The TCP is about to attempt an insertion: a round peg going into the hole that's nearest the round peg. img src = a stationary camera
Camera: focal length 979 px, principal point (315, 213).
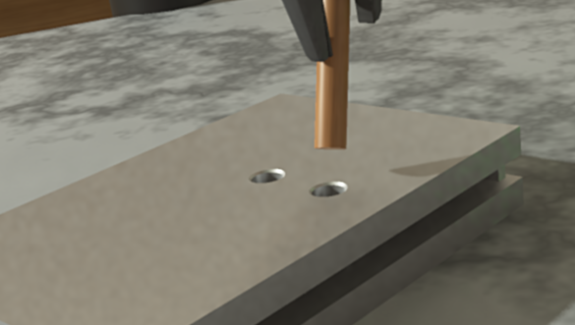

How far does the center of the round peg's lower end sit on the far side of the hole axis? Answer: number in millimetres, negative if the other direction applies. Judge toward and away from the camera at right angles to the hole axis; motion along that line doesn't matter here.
4.6
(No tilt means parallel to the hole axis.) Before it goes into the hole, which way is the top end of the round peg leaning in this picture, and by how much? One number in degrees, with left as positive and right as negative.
-9°
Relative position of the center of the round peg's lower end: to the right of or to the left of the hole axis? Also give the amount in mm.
right, 1.7 mm
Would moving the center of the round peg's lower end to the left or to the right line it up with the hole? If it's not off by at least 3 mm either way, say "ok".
ok
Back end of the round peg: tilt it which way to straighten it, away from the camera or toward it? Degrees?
Toward the camera, 24°
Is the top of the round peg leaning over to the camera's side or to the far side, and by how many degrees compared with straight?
To the far side, 24 degrees.
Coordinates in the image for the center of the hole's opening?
(328, 189)
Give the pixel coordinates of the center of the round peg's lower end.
(330, 148)
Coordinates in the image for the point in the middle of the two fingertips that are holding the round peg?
(346, 38)
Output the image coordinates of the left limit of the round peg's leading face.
(314, 148)
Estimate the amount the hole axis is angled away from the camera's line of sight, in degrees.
68°
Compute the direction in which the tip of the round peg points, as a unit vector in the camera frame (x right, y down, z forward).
[-0.03, 1.00, 0.00]
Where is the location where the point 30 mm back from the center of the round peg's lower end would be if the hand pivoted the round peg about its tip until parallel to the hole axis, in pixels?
(312, 12)
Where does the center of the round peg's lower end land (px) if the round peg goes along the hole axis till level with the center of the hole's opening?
(334, 180)
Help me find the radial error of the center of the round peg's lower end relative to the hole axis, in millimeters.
4.9 mm
